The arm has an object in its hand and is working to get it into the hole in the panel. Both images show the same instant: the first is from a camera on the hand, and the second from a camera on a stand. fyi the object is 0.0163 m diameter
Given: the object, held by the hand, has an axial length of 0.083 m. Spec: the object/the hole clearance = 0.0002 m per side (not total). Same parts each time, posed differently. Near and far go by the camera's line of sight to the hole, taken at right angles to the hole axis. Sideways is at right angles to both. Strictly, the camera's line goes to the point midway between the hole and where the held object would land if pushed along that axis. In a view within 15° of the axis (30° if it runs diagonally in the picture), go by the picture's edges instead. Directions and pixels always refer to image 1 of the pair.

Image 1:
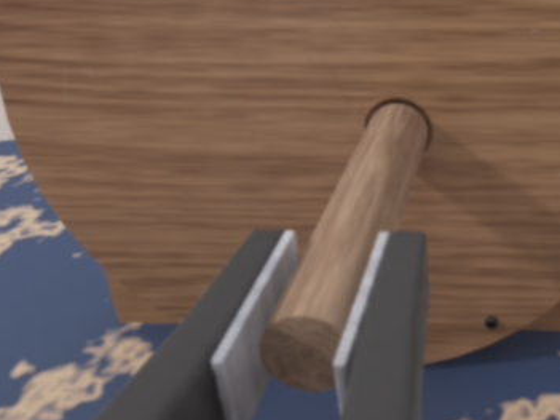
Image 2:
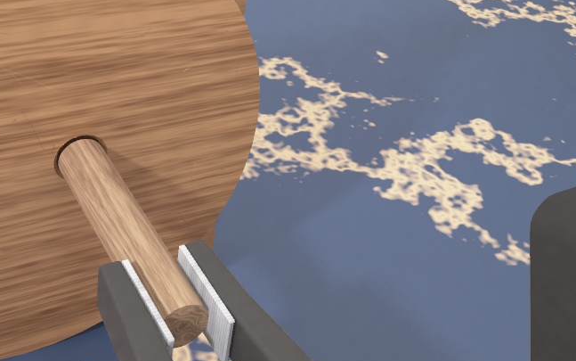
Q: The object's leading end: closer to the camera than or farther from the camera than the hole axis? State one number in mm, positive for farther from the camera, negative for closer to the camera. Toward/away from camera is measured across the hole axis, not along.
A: +0.1

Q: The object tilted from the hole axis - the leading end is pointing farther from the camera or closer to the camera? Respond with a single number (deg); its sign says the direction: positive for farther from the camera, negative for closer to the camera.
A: 0

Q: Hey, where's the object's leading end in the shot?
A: [398, 130]

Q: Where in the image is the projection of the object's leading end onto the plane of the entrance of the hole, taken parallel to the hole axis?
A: [398, 129]

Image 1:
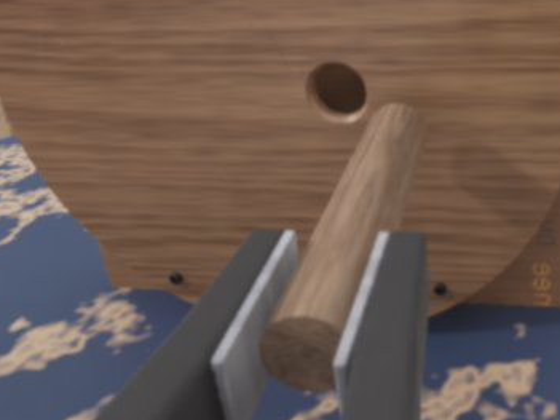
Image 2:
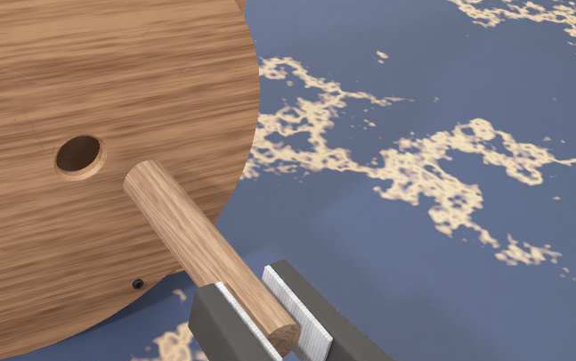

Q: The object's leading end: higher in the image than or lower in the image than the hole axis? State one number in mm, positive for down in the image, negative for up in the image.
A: +6.6

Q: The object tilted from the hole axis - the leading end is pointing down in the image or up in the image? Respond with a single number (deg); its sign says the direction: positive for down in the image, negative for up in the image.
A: -2

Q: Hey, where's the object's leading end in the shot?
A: [398, 130]

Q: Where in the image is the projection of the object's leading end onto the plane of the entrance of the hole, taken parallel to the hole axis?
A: [407, 117]

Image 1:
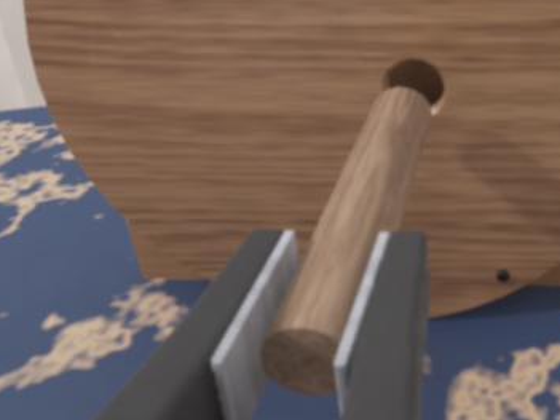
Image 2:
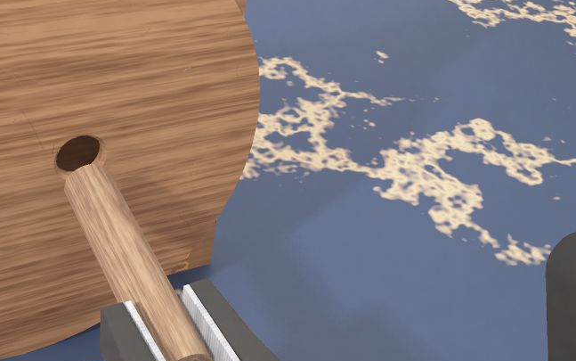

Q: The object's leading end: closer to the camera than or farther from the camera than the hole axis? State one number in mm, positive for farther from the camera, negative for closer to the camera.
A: +2.5

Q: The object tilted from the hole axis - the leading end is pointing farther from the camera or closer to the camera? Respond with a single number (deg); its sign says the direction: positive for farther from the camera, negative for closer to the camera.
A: -3

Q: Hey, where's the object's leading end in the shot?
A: [402, 113]

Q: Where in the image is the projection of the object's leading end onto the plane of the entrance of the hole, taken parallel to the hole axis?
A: [409, 95]

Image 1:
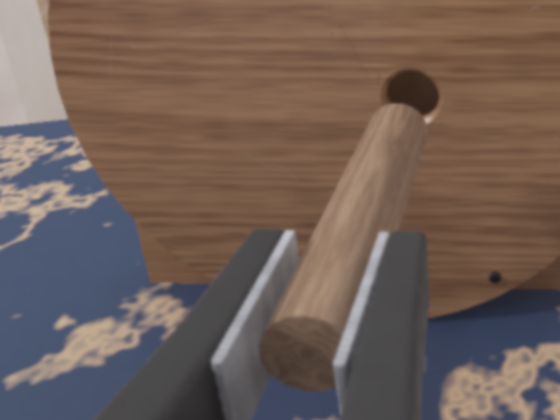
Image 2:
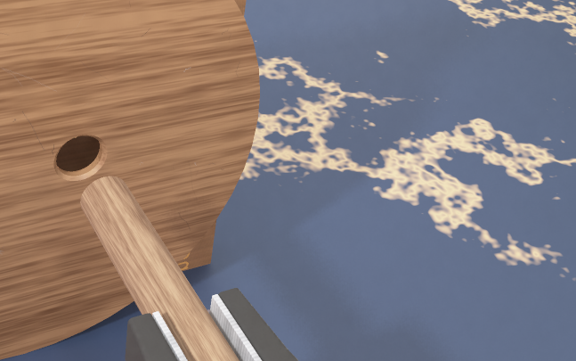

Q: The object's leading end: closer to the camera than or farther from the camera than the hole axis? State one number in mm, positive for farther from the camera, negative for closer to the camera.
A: 0.0

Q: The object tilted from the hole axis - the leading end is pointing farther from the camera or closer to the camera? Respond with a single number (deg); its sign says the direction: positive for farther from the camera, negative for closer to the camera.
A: 0

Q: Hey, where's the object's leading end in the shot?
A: [398, 130]

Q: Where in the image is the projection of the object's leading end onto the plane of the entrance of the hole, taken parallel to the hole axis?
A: [411, 98]

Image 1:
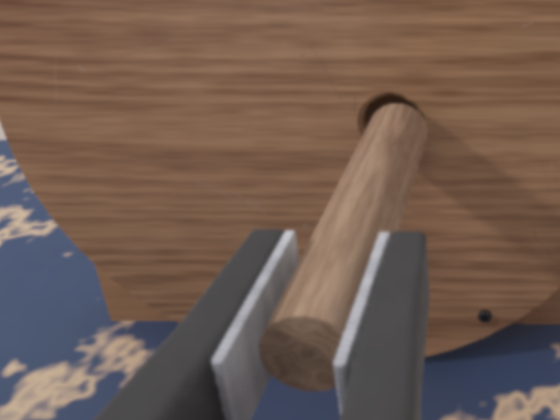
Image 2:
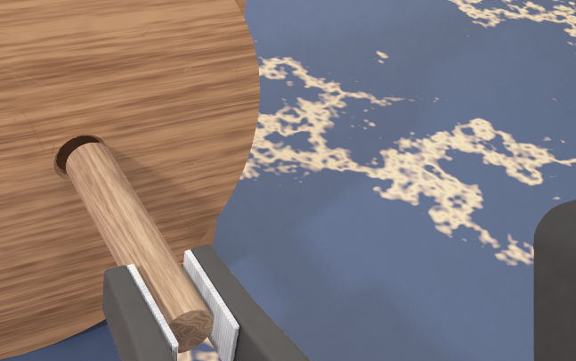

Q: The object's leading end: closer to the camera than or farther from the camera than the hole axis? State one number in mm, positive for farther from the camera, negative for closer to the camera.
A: +0.1

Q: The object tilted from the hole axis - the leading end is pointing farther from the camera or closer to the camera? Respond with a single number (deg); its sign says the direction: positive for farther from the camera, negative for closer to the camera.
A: 0

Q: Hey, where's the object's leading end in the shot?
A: [398, 130]

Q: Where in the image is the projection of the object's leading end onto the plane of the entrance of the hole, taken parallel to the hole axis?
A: [399, 127]

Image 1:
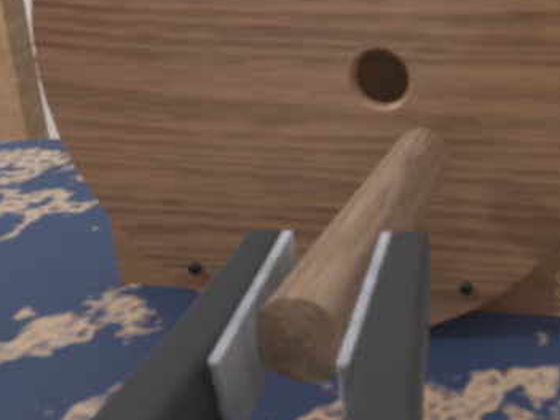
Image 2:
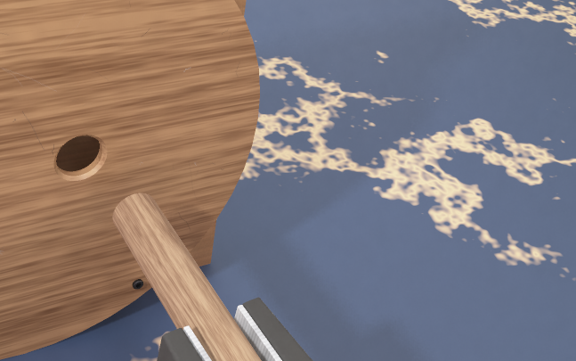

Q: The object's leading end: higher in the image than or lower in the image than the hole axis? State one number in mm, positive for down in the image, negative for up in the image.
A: +18.3

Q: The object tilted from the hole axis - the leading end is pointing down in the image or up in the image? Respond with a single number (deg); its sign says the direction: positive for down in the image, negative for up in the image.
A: 0

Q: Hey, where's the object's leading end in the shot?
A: [422, 156]

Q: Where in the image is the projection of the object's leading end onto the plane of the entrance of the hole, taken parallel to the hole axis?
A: [433, 140]
